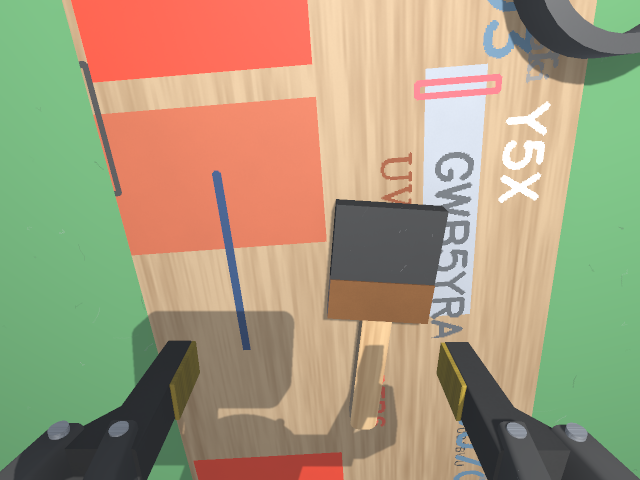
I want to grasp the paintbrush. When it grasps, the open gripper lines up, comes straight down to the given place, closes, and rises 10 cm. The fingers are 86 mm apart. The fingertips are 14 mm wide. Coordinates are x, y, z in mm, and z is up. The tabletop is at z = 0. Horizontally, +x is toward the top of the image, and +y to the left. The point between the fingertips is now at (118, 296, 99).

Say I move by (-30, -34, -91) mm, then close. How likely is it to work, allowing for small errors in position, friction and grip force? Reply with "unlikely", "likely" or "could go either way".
likely

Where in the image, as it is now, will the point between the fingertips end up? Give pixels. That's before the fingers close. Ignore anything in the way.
(375, 301)

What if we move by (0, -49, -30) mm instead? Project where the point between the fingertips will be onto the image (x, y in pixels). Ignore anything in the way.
(432, 312)

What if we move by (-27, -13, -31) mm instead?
(346, 361)
